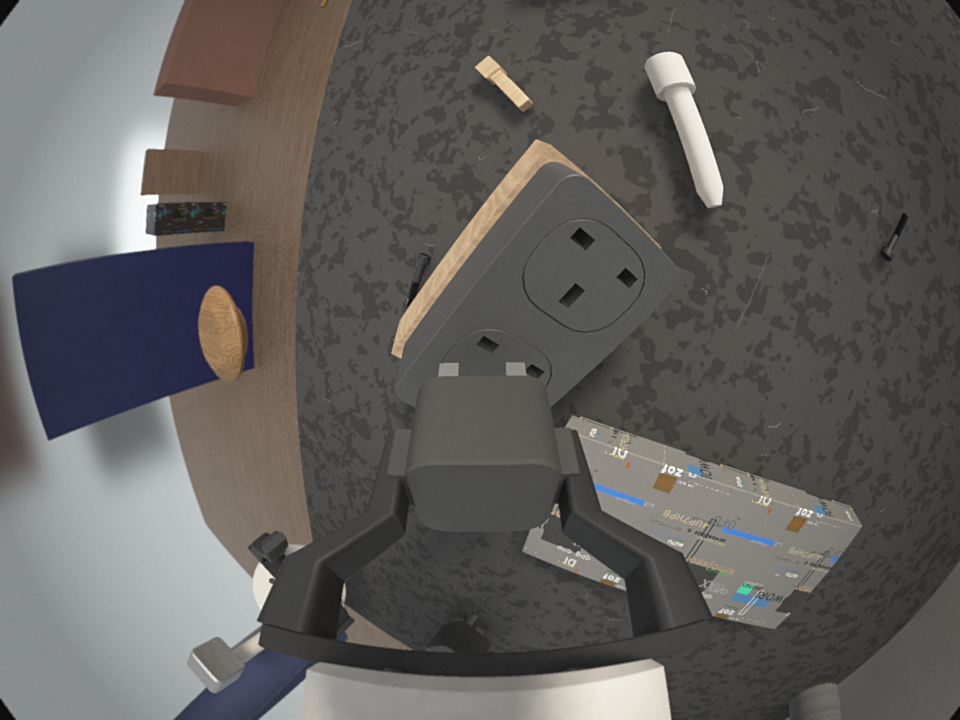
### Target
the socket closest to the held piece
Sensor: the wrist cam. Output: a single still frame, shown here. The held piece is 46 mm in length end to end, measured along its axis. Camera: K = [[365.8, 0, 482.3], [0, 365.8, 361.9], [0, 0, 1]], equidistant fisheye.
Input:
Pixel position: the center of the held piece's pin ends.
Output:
x=482, y=387
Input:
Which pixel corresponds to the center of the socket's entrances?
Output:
x=496, y=375
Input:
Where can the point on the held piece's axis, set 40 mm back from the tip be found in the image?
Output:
x=483, y=484
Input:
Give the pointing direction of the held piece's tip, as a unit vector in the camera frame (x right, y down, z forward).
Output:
[-0.01, -0.63, 0.77]
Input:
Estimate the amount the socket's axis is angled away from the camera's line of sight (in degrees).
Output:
41°
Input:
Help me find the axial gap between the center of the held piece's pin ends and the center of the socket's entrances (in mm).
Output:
9 mm
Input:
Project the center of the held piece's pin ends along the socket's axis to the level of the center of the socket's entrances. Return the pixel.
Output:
x=481, y=371
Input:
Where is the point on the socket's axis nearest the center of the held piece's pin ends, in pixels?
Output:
x=497, y=390
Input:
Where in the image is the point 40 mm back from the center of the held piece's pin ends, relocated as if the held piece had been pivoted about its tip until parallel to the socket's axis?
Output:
x=488, y=483
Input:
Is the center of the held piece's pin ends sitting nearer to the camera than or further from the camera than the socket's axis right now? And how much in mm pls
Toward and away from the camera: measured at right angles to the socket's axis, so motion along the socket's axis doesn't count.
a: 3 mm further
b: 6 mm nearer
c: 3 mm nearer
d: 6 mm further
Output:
c
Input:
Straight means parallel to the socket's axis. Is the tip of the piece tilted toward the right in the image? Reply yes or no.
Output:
yes
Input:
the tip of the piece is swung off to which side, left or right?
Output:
right
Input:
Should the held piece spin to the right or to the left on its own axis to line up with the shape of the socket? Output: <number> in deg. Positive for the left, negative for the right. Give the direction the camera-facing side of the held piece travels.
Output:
-37
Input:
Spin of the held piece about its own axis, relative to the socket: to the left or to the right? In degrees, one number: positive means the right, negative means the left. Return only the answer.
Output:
-37
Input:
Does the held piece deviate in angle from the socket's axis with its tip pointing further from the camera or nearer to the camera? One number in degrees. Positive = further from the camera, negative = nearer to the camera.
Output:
-1
